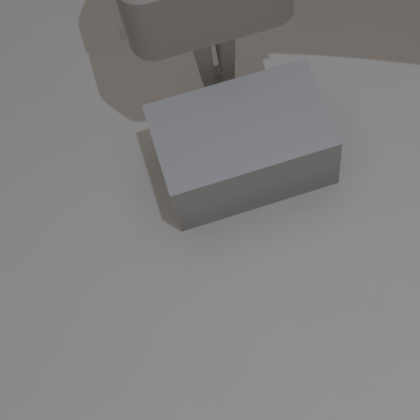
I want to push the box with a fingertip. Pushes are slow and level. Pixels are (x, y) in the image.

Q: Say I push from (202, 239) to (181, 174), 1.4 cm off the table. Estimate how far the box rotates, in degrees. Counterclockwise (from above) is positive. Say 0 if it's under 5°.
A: -27
